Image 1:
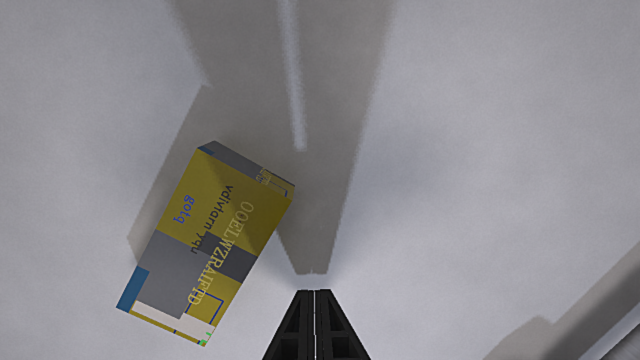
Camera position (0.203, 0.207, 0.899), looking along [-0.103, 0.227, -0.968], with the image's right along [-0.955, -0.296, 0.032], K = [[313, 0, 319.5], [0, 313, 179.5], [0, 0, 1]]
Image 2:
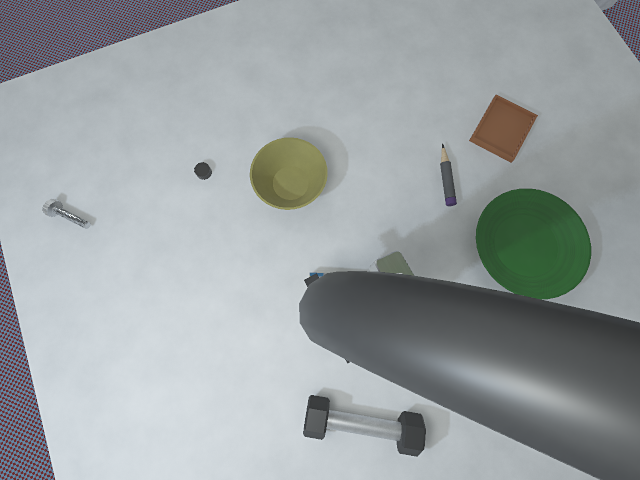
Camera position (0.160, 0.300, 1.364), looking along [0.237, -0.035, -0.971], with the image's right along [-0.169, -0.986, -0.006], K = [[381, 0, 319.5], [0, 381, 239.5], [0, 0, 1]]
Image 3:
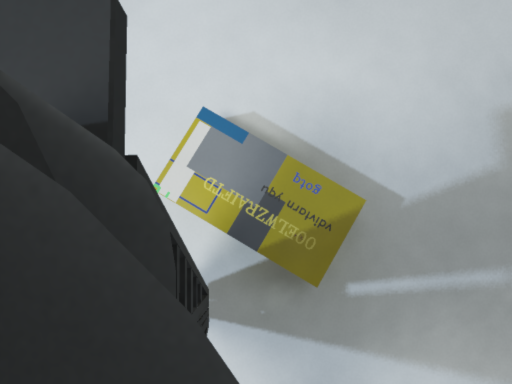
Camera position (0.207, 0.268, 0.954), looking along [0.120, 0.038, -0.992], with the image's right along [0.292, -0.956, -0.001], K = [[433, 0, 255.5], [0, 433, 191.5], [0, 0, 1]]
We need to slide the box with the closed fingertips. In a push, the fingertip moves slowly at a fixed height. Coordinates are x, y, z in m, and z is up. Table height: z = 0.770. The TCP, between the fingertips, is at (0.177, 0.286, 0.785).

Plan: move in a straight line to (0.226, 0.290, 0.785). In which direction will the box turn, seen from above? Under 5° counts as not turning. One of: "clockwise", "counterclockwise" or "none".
clockwise

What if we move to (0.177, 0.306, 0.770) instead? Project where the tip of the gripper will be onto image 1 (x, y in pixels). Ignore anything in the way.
(301, 320)
